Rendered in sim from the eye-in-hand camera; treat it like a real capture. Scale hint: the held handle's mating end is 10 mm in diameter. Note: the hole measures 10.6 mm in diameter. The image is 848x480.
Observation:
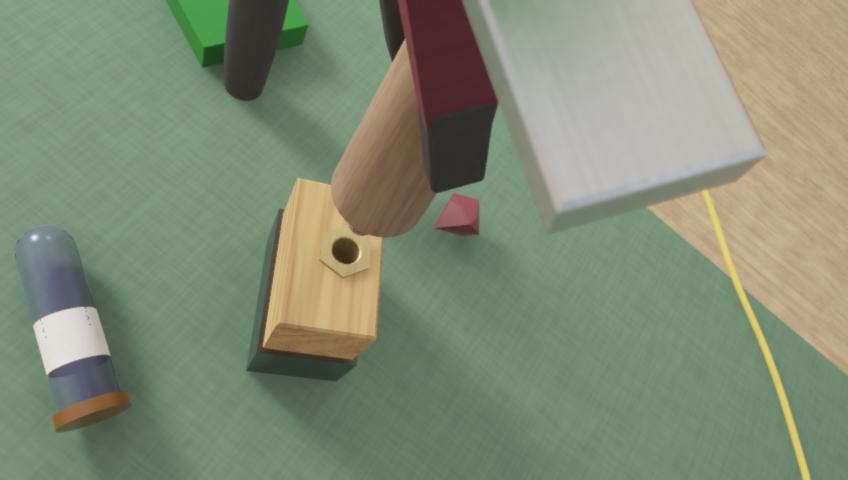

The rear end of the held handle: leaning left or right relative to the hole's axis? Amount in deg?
Left, 1 degree

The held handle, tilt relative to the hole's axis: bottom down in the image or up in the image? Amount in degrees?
Down, 1 degree

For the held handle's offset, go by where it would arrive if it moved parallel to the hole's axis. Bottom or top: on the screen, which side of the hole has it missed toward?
top
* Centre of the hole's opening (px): (346, 250)
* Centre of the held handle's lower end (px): (360, 223)
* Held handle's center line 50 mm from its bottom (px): (404, 150)
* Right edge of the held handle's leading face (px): (373, 225)
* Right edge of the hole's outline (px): (360, 252)
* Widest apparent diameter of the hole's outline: 29 px
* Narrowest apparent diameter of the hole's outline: 25 px
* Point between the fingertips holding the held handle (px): (433, 105)
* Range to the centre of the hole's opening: 23.4 cm
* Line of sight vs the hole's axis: 26 degrees
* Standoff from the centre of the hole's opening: 16.1 mm
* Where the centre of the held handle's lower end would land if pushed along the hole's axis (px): (349, 241)
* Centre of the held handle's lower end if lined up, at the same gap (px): (357, 233)
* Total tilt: 2 degrees
